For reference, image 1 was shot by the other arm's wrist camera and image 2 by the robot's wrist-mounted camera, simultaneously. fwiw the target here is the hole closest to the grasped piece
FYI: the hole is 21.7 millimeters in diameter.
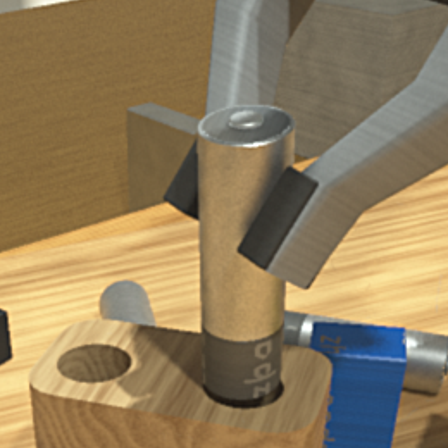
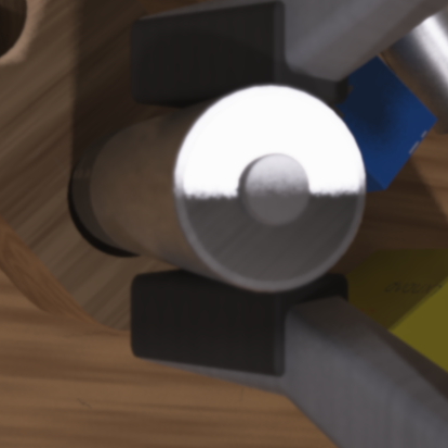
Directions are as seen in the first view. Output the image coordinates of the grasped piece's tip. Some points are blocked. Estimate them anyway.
(240, 375)
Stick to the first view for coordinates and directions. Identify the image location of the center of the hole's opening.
(243, 386)
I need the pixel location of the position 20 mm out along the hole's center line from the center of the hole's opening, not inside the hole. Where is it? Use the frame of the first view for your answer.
(247, 320)
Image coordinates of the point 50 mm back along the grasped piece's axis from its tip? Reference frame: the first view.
(244, 207)
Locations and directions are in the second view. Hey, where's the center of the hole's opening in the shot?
(126, 196)
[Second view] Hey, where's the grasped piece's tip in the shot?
(131, 188)
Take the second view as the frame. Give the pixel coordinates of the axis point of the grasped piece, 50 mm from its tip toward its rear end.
(215, 188)
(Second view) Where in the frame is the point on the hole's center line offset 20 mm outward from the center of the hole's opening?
(163, 187)
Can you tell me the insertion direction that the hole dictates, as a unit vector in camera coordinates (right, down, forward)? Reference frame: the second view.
[-0.34, 0.07, 0.94]
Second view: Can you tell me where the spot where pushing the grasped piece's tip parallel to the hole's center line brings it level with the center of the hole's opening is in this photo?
(126, 189)
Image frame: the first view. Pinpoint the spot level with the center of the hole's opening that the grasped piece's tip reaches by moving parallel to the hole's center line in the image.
(240, 384)
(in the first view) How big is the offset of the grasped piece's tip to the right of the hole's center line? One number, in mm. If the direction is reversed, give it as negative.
-1
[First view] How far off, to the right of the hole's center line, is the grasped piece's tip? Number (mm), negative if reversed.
-1
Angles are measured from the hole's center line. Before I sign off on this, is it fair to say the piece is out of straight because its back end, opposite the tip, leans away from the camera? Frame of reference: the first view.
No
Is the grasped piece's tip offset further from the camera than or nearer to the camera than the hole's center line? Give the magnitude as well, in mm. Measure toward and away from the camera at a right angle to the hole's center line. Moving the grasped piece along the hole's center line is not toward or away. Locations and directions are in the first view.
Further, 1 mm
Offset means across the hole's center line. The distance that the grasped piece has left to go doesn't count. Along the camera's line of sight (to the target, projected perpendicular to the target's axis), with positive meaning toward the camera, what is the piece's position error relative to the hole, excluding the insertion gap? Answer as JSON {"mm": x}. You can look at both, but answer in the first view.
{"mm": -1}
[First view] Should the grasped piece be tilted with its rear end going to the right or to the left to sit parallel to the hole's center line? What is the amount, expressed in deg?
Right, 2°
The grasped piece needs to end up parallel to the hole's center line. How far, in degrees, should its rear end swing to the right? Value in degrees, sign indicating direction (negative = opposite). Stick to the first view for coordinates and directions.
2
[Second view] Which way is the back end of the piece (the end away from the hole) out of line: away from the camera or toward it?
Toward it
